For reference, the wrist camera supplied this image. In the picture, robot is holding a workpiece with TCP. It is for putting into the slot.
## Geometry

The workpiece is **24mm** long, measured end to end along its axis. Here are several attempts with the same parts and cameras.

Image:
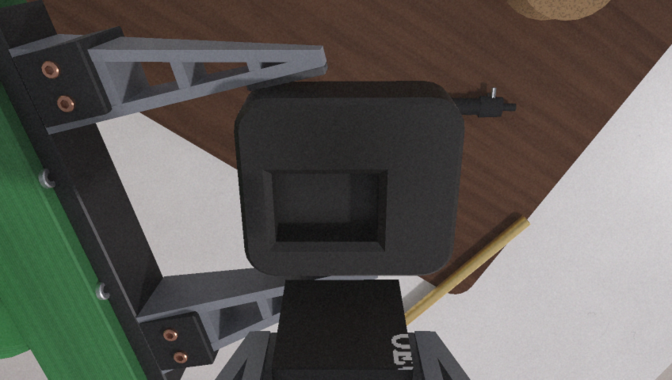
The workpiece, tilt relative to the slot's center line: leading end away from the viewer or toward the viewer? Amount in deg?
0°
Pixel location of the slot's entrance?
(325, 212)
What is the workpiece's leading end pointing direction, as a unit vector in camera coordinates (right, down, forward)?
[0.01, -0.42, 0.91]
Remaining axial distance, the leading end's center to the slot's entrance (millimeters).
28.2 mm

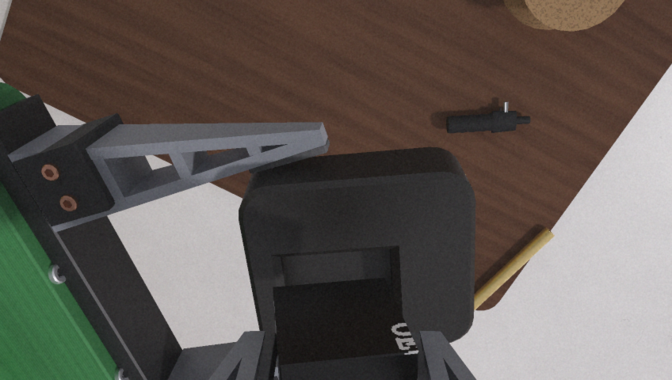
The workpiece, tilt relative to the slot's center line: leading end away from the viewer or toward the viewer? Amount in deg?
Away, 5°
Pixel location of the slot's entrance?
(339, 290)
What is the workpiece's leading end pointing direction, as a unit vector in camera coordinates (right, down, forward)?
[-0.15, -0.34, 0.93]
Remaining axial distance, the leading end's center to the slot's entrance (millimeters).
17.7 mm

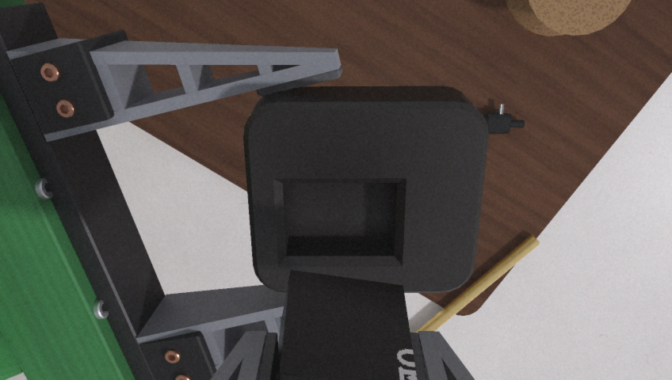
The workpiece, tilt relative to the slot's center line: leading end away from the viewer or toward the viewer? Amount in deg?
Toward, 10°
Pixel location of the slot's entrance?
(340, 224)
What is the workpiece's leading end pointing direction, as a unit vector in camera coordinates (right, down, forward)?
[0.00, -0.54, 0.84]
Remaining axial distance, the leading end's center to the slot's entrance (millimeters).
19.7 mm

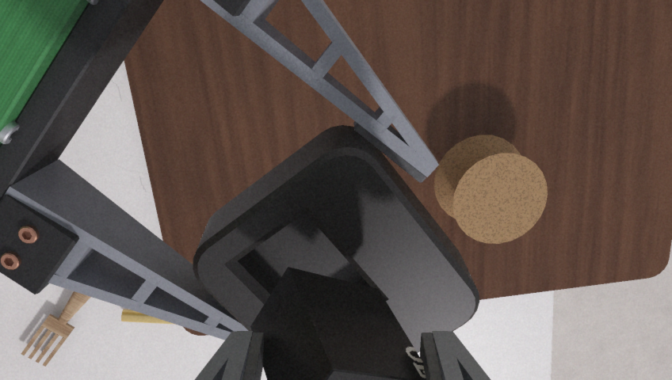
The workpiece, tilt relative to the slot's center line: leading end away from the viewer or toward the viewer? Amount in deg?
Toward, 10°
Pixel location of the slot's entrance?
(308, 282)
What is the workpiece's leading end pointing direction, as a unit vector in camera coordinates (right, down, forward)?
[-0.35, -0.53, 0.78]
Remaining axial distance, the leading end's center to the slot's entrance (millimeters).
10.5 mm

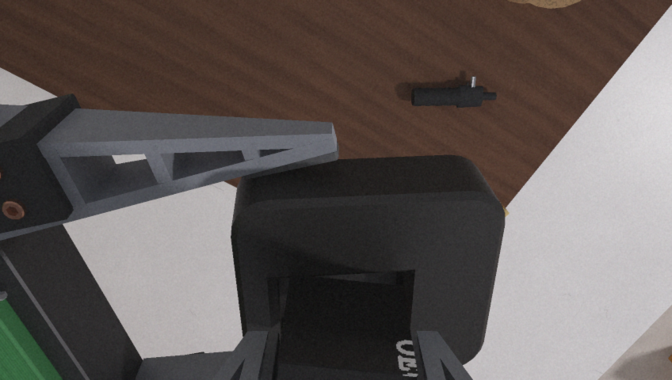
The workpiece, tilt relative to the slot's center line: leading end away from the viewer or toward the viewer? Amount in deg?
Away, 6°
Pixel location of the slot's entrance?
(341, 316)
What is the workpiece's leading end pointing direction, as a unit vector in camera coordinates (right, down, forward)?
[0.01, -0.42, 0.91]
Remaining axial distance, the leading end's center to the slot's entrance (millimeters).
1.8 mm

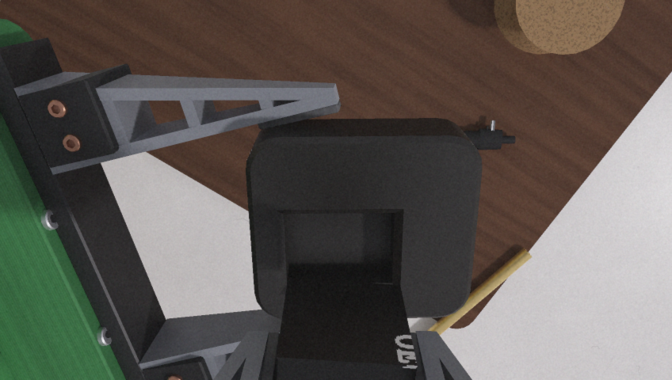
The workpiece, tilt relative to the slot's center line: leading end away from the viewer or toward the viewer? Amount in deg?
0°
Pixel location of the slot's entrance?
(339, 253)
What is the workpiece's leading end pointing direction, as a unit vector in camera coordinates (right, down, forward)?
[0.00, -0.37, 0.93]
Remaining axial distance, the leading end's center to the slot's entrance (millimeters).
20.5 mm

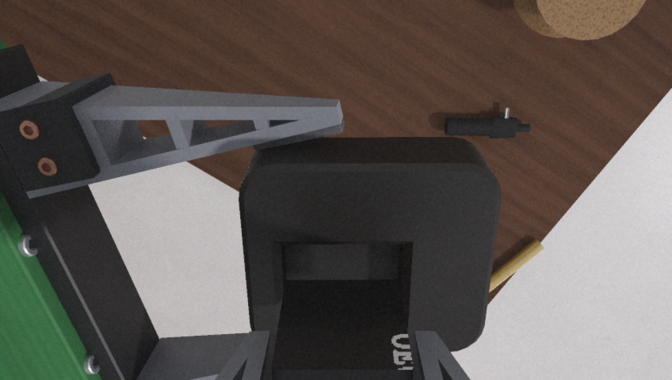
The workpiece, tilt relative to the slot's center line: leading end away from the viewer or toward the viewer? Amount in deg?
0°
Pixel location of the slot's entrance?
(342, 286)
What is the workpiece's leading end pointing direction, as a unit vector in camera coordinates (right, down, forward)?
[0.01, -0.42, 0.91]
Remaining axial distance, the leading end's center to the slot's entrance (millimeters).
8.1 mm

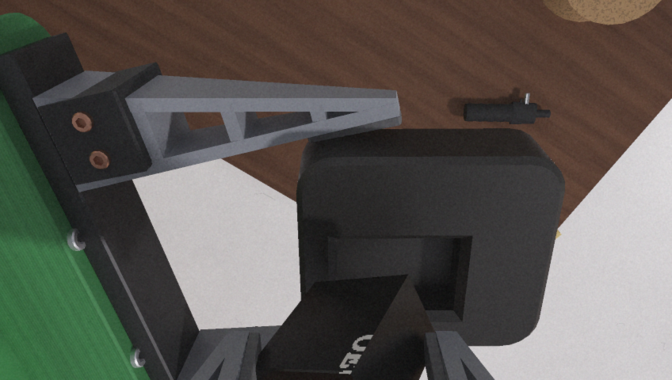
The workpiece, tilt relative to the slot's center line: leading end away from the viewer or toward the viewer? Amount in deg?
Toward, 3°
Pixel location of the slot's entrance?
(397, 280)
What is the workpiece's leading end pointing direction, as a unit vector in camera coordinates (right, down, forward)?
[0.45, -0.49, 0.74]
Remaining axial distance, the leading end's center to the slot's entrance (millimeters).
8.4 mm
